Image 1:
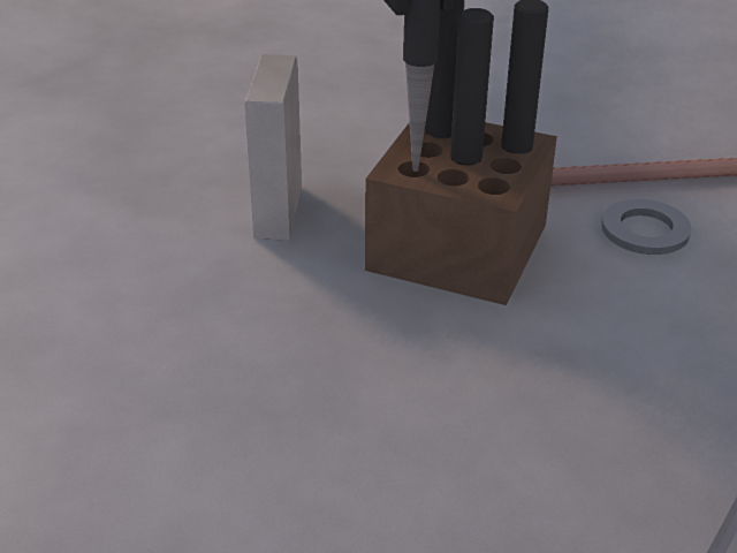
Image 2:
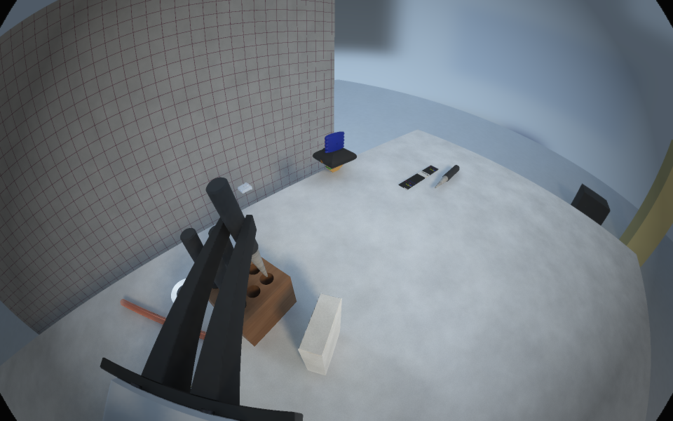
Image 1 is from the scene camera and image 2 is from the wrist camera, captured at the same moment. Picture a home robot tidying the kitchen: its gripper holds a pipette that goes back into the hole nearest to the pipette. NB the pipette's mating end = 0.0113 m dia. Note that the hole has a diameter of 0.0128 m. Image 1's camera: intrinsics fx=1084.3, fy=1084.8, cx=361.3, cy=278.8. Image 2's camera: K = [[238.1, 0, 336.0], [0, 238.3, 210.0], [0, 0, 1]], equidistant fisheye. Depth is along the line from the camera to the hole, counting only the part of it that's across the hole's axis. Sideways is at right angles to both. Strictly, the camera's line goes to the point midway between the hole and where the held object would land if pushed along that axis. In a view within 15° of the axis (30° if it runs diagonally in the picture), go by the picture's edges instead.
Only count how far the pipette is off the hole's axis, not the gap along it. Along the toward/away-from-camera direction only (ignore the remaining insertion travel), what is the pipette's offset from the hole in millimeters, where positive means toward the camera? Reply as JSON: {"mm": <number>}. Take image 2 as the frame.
{"mm": -2}

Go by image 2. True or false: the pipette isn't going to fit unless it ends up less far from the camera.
True

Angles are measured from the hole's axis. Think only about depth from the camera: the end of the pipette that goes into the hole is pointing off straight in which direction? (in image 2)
Away from the camera

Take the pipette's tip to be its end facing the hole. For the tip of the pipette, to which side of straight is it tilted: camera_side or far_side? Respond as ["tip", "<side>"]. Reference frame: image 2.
["tip", "far_side"]

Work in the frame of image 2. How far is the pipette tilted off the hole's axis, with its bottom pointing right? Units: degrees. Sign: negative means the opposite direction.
+6.2

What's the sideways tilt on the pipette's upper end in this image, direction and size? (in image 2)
Left, 6.2°

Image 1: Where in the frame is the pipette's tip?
(415, 170)

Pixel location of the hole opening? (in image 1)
(413, 169)

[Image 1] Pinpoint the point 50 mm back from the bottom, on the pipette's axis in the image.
(420, 48)

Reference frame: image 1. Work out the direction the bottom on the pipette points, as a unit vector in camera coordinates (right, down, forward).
[-0.02, 0.88, 0.47]

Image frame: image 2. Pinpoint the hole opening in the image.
(266, 278)

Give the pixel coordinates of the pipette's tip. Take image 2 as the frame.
(266, 275)

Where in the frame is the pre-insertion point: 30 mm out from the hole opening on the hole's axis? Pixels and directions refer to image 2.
(258, 256)

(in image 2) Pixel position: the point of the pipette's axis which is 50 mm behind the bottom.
(247, 244)

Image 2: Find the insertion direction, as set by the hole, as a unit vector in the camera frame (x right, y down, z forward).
[-0.01, 0.77, 0.64]

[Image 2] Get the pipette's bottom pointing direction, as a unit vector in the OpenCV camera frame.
[0.03, 0.66, 0.75]

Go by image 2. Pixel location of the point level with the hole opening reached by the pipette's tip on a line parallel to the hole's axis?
(266, 276)

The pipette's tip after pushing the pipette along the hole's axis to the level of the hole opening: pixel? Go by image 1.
(415, 172)

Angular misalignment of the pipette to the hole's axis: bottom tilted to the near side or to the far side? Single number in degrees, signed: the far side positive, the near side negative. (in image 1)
-9.0
